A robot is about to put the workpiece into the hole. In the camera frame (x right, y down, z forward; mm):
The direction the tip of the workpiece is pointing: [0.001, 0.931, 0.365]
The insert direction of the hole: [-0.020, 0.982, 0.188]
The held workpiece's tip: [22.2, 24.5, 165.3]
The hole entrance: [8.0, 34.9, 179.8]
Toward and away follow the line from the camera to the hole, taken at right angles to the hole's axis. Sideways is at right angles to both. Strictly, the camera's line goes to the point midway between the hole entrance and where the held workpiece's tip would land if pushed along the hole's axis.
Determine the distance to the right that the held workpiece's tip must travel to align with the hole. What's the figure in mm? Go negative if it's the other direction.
-15
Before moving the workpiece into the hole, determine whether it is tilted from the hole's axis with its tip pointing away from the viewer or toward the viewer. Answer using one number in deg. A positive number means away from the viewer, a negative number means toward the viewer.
11
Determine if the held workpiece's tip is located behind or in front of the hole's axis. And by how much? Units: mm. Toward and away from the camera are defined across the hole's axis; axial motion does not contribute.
in front, 11 mm
